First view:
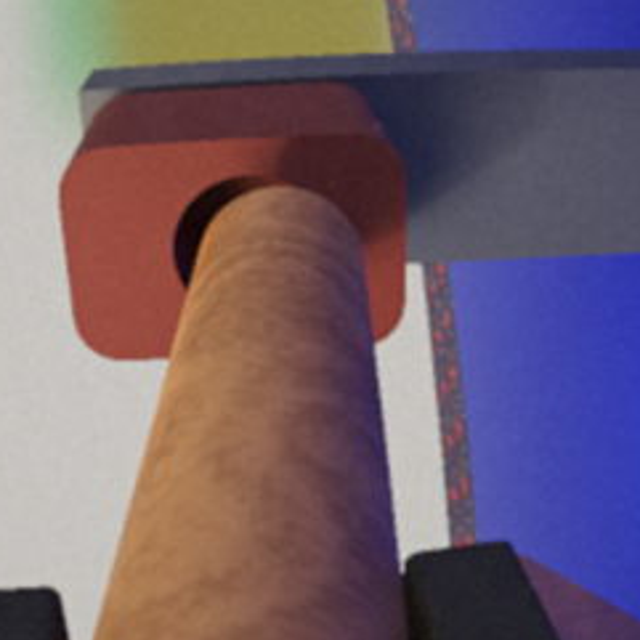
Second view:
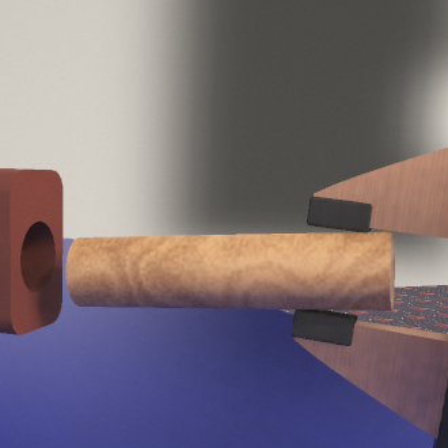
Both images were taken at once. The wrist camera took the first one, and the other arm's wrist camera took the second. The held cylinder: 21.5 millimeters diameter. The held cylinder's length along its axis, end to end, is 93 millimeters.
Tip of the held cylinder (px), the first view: (281, 265)
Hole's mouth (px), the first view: (250, 249)
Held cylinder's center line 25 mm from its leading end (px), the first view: (275, 350)
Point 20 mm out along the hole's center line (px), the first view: (253, 306)
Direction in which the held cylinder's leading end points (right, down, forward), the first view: [0.08, -0.40, 0.91]
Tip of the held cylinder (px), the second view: (81, 272)
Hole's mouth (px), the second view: (38, 257)
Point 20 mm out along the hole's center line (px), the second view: (97, 262)
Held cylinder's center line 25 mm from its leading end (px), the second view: (157, 271)
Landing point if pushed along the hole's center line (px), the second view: (42, 269)
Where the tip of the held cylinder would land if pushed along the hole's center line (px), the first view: (276, 230)
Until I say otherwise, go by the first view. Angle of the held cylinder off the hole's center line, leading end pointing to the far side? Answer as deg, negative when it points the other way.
1
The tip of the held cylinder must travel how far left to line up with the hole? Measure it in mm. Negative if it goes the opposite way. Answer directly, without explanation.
4.0
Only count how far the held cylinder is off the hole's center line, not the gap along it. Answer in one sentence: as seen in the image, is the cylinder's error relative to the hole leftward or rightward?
Its error is rightward.
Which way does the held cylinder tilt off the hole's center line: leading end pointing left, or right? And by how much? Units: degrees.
Right, 4°
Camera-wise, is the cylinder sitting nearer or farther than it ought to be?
nearer
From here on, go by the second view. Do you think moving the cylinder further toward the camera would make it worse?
No
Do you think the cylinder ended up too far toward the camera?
No
